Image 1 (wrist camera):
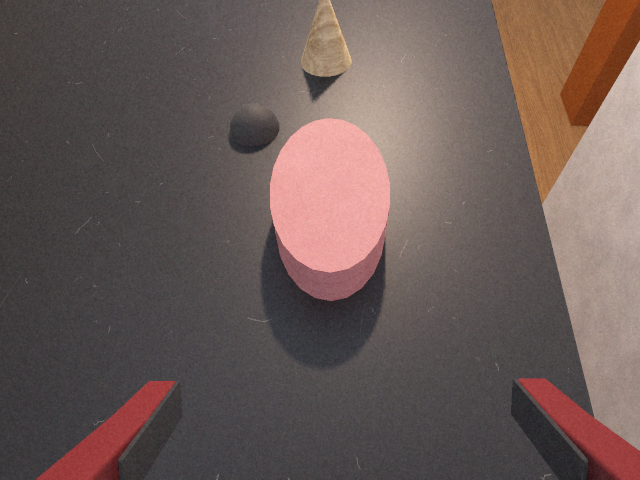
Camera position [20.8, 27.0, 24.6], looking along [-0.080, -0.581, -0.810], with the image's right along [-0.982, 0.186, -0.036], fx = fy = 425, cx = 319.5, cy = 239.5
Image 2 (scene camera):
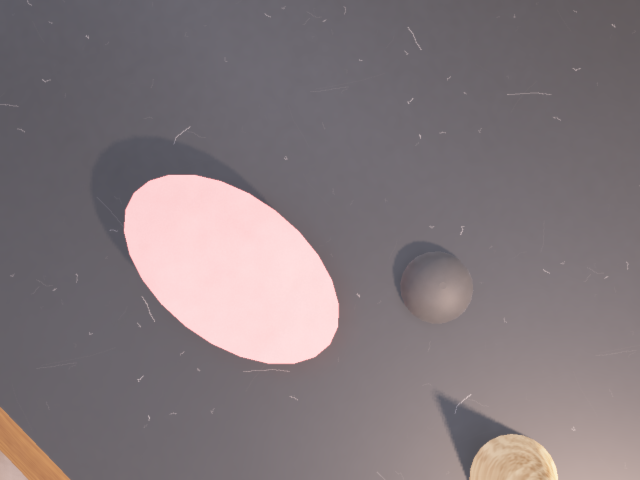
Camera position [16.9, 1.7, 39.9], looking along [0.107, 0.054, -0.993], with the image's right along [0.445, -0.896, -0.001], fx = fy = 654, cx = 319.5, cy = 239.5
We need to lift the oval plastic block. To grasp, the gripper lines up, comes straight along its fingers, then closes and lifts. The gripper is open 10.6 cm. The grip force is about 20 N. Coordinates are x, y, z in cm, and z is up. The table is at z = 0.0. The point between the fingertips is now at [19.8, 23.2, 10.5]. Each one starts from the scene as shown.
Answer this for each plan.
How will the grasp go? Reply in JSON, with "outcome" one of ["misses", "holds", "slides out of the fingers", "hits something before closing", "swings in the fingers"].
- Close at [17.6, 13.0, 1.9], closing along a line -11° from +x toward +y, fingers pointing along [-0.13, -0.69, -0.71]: {"outcome": "slides out of the fingers"}
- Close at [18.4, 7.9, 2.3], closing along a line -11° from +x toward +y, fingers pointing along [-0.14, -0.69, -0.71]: {"outcome": "holds"}
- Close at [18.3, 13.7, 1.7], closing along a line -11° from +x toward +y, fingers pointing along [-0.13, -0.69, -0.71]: {"outcome": "slides out of the fingers"}
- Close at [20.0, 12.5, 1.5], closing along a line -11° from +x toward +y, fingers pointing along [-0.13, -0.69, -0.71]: {"outcome": "slides out of the fingers"}
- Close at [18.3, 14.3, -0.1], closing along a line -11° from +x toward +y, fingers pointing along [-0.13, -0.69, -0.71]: {"outcome": "hits something before closing"}
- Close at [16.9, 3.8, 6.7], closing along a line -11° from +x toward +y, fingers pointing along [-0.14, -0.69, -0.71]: {"outcome": "misses"}
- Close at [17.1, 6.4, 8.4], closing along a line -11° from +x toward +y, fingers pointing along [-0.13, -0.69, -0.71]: {"outcome": "misses"}
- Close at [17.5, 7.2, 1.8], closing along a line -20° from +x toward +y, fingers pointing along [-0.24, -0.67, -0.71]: {"outcome": "holds"}
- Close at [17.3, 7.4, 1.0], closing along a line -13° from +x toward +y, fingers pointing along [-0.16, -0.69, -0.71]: {"outcome": "holds"}
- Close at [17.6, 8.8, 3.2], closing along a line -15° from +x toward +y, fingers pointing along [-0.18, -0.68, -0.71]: {"outcome": "holds"}
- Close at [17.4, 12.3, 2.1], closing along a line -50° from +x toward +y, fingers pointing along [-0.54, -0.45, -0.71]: {"outcome": "hits something before closing"}
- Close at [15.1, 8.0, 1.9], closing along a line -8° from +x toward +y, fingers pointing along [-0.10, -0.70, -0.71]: {"outcome": "hits something before closing"}
